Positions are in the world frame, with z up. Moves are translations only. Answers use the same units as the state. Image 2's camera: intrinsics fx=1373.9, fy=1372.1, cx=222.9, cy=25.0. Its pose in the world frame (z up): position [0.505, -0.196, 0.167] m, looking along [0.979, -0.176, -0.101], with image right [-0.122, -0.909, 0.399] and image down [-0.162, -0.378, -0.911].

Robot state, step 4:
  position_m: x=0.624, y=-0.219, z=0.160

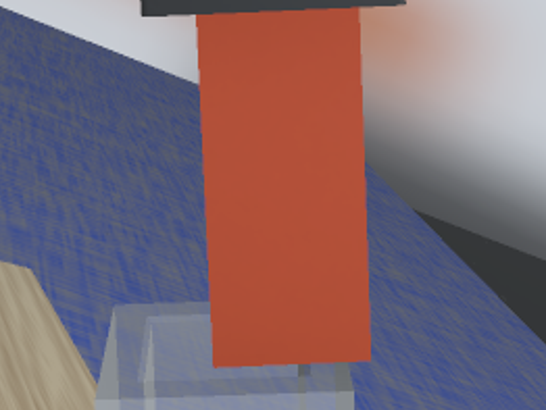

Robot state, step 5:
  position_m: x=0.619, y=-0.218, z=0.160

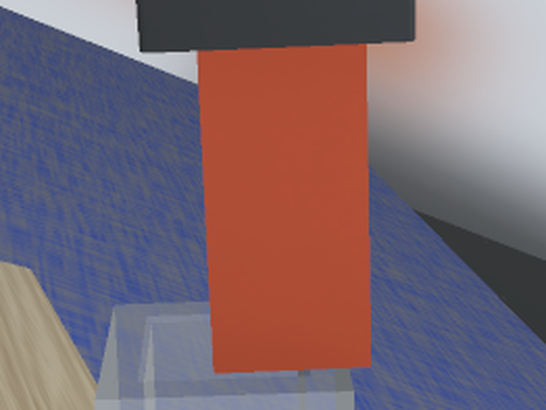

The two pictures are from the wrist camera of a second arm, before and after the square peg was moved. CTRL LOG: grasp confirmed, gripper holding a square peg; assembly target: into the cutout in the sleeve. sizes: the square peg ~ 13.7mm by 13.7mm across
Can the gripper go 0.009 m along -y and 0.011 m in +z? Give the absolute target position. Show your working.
Now at x=0.619, y=-0.218, z=0.160
Move by x=0.000, y=-0.009, z=0.011
x: 0.619 + 0.000 = 0.619
y: -0.218 - 0.009 = -0.227
z: 0.160 + 0.011 = 0.171
=> x=0.619, y=-0.227, z=0.171
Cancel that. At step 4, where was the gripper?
x=0.624, y=-0.219, z=0.160
